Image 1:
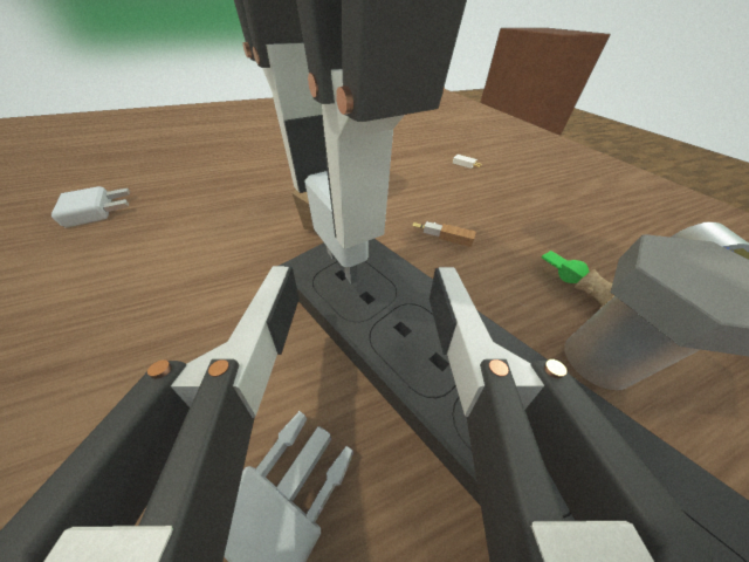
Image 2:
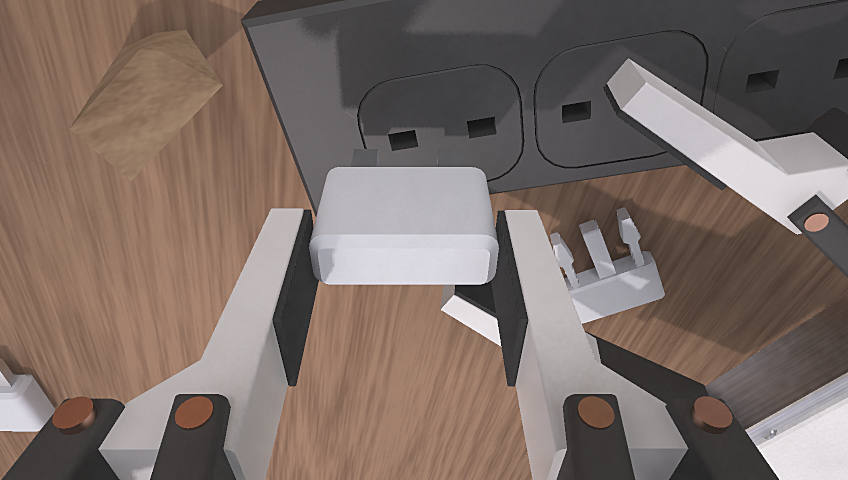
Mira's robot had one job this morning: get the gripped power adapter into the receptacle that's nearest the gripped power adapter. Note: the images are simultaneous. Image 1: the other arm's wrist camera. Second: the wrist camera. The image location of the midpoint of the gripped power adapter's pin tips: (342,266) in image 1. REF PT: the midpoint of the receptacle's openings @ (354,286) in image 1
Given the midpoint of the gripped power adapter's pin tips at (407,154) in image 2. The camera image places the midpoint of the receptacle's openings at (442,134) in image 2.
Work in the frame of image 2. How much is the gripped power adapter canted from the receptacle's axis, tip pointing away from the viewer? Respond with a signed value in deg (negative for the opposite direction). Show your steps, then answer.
Tip at (407,154)
30 mm back along its center line: (405,222)
If it were straight, that would be at (405,222)
The difference has a component of 0.0 px away from the viewer
At about 3.6 px/mm, that's 0.0 / 3.6 = 0.0 mm
Its tail end leans asin(0.0 / 30) = 0° that way
Final answer: 0

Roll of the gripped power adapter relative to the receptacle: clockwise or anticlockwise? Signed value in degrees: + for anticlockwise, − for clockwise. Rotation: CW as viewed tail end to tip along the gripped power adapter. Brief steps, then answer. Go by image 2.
Across its tip, its midline runs from (354,154) to (460,154)
Matched to the receptacle, that would run from (356,162) to (460,146)
So it's rolled about 11° clockwise
Final answer: -11

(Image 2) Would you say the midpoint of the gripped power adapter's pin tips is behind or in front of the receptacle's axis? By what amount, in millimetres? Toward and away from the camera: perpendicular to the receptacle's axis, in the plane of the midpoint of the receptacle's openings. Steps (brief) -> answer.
Image 2: tip at (407,154), receptacle at (442,134)
Image 1: tip at (342,266), receptacle at (354,286)
Let g be the gap along the axis, d the offset away from image 2's camera, and s the offset to the right in image 2
s ≈ -9.5 mm
In image 2 it looks 4.6 mm out along the axis: 0.46 g + 0.88 d + 0.06 s = 4.6
In image 1 it looks 10.9 mm out along the axis: 0.66 g - 0.34 d - 0.66 s = 10.9
Solving: g = 7.9 mm, d = 1.7 mm
Final answer: Behind, 1.7 mm
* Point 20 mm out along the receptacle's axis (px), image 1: (352,259)
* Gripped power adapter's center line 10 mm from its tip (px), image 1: (340,252)
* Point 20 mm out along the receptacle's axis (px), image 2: (445,172)
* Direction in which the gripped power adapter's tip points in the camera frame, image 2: [-0.01, -0.62, 0.78]
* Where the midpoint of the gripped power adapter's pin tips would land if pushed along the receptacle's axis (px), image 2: (408,140)
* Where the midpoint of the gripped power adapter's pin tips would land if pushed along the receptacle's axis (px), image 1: (343,276)
